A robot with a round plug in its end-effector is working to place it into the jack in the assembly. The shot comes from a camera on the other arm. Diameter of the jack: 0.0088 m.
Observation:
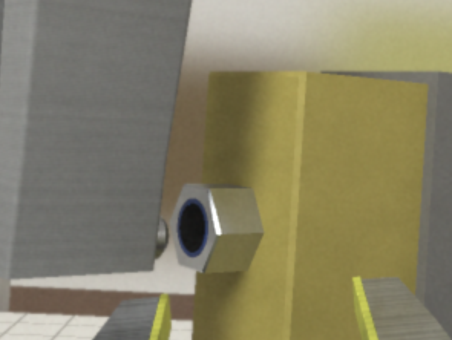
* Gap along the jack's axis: 6.3 mm
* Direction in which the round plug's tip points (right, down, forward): [0.80, 0.06, 0.60]
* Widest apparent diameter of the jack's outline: 50 px
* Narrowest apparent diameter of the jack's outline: 26 px
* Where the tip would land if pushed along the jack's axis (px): [192, 234]
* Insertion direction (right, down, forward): [0.77, 0.05, 0.63]
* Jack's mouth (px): [192, 227]

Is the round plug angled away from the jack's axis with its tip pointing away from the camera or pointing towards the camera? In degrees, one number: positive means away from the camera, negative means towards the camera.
-2.4
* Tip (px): [161, 235]

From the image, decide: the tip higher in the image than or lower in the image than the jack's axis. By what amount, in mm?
1.2 mm lower

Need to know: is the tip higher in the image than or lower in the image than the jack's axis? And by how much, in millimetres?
1.2 mm lower
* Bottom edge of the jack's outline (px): [192, 252]
